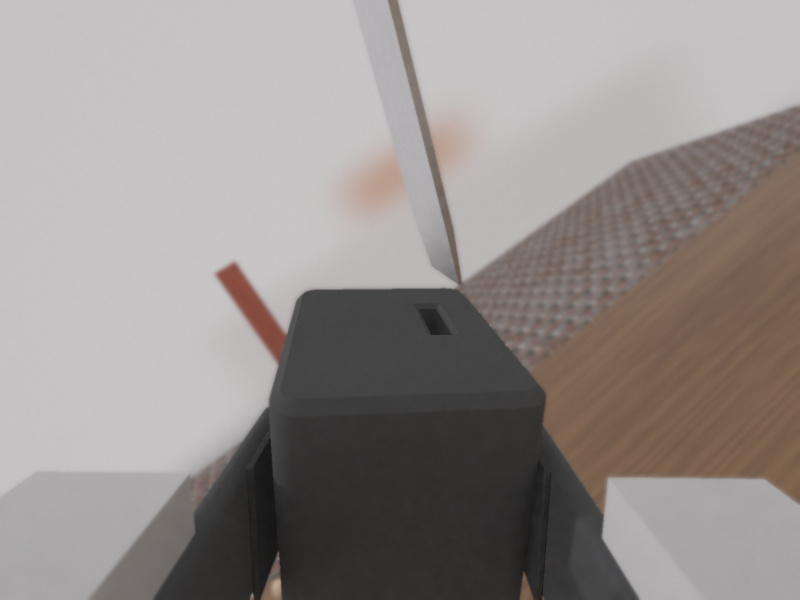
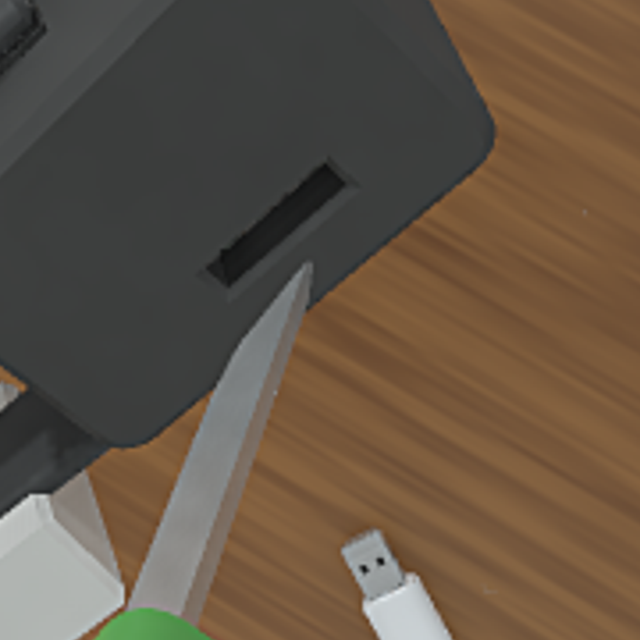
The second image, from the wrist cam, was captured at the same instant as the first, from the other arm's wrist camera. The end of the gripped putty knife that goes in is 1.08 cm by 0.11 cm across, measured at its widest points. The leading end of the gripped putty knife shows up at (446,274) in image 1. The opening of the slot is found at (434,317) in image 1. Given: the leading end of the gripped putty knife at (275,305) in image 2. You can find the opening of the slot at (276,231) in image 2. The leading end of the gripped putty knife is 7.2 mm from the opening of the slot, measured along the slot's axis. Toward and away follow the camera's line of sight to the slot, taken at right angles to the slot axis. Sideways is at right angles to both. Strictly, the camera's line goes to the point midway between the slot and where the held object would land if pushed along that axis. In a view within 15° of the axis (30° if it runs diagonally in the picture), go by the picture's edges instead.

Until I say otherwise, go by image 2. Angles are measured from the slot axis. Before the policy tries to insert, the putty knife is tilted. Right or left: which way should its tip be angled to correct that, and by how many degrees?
Left, 15 degrees

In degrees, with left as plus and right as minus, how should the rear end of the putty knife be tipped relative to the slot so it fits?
-15°

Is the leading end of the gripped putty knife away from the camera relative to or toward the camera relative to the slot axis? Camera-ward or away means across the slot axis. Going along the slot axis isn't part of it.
Away

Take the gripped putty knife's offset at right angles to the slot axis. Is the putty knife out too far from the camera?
Yes

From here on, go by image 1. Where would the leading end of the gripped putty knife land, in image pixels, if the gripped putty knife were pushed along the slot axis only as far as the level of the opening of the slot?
(443,322)

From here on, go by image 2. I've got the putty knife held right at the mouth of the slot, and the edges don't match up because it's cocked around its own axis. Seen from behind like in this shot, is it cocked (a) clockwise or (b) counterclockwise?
b

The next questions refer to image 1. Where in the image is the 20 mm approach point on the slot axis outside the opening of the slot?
(441,180)

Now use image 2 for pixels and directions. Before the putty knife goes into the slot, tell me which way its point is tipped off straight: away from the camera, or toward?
Away

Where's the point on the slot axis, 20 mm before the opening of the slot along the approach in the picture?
(320,372)

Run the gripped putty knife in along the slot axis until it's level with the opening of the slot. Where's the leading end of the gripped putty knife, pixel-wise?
(261,257)

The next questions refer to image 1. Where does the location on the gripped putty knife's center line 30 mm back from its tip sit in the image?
(384,42)

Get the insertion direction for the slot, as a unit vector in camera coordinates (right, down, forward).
[-0.02, 0.95, 0.31]

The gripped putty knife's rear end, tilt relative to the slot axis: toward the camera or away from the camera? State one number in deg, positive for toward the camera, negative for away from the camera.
12

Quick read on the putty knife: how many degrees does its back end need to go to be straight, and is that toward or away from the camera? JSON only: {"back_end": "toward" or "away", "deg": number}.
{"back_end": "away", "deg": 12}
